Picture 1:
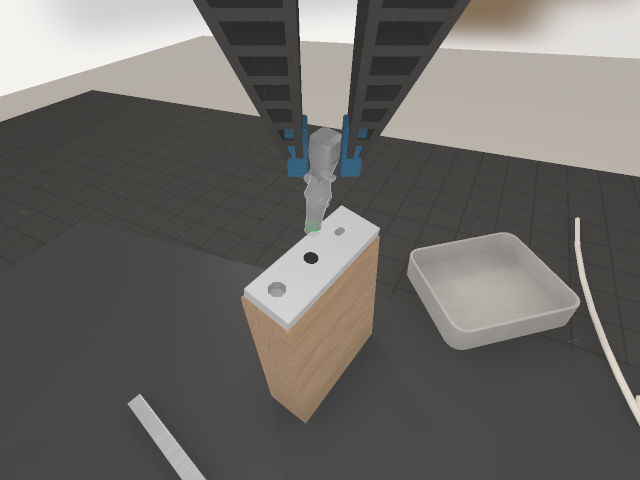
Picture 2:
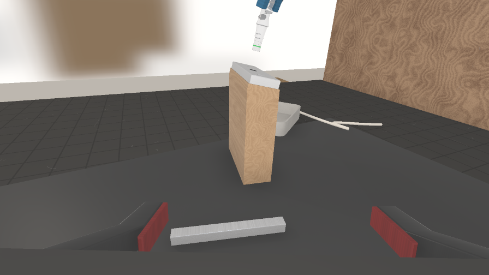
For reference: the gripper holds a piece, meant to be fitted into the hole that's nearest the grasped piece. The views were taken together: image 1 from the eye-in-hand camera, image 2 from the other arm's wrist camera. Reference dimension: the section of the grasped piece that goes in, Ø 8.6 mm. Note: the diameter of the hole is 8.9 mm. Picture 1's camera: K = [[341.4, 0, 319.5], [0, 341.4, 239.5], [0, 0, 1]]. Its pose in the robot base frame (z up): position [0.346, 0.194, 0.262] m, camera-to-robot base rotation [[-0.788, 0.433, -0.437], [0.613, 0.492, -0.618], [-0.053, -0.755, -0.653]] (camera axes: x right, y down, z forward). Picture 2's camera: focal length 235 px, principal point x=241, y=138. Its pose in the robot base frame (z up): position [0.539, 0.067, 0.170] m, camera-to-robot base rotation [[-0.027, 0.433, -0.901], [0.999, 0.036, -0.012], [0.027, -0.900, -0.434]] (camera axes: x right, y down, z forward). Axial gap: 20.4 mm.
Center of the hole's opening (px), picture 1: x=311, y=257
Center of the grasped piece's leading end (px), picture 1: x=312, y=231
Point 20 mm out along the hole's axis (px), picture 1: x=314, y=234
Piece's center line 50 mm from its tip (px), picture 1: x=324, y=152
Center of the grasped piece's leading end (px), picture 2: x=255, y=50
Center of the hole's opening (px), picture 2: x=253, y=70
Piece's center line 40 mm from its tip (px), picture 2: x=265, y=10
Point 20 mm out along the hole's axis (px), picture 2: x=257, y=51
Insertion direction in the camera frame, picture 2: [-0.23, 0.90, 0.38]
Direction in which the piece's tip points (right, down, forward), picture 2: [-0.24, 0.90, 0.37]
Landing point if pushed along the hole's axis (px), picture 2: x=251, y=69
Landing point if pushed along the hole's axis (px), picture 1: x=308, y=255
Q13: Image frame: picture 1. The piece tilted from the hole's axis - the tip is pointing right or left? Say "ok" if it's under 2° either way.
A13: ok
